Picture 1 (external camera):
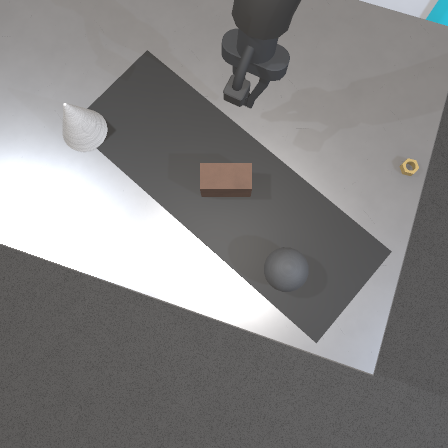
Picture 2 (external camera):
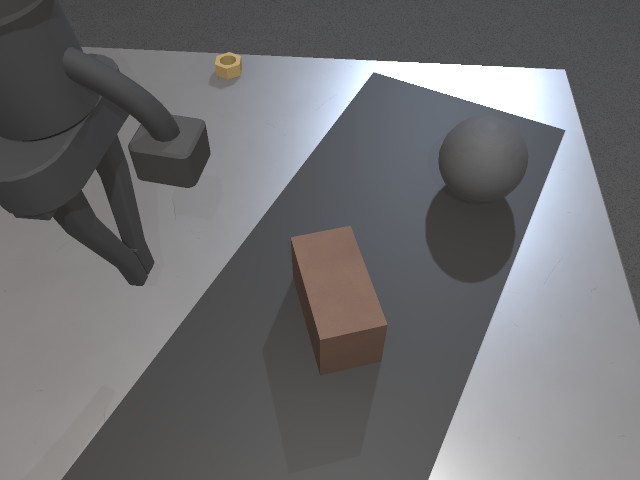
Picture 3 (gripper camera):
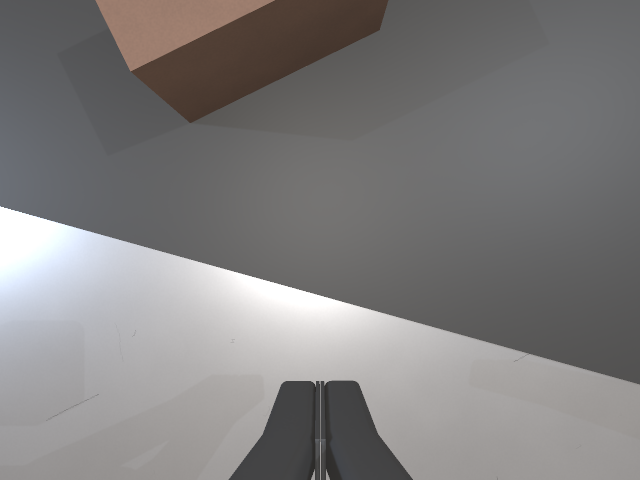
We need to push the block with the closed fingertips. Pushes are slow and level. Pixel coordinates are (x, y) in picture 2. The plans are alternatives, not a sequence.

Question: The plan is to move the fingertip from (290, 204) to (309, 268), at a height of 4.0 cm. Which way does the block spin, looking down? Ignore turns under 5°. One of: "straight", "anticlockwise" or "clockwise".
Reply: anticlockwise

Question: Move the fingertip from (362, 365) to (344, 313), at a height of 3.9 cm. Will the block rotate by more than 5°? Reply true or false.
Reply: false

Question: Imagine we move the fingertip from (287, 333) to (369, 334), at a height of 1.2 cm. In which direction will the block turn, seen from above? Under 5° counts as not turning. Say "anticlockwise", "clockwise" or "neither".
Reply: anticlockwise

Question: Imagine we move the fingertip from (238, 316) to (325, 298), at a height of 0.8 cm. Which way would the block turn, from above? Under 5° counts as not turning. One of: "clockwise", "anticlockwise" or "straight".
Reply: clockwise

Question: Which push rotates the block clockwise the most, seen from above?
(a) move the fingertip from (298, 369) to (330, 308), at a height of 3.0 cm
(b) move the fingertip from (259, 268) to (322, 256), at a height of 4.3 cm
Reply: (b)

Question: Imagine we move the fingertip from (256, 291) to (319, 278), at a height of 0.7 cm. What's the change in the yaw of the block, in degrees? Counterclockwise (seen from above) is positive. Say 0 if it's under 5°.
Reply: -25

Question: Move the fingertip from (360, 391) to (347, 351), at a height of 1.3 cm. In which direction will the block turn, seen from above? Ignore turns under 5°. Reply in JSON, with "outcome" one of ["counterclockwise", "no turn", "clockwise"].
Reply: {"outcome": "no turn"}
